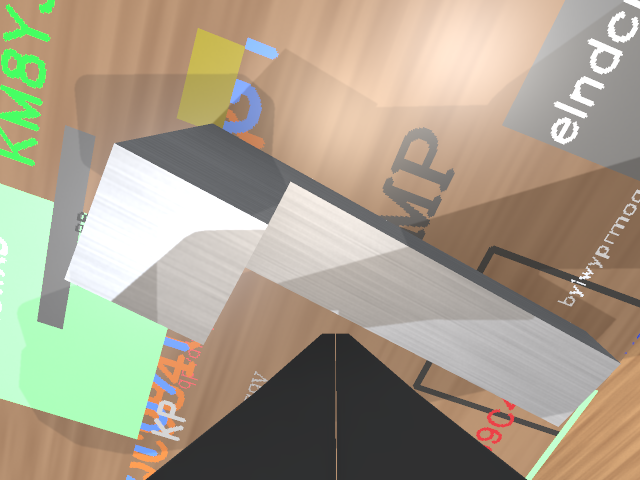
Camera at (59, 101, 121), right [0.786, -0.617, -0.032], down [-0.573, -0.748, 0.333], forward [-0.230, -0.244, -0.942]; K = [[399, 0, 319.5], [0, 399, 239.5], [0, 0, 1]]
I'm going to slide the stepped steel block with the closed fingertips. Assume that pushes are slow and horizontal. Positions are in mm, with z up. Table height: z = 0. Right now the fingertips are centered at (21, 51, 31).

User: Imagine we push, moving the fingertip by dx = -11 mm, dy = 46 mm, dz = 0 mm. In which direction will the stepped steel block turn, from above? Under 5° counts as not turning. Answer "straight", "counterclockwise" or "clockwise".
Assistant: clockwise

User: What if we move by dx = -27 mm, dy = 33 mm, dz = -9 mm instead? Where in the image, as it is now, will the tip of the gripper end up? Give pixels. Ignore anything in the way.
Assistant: (186, 299)
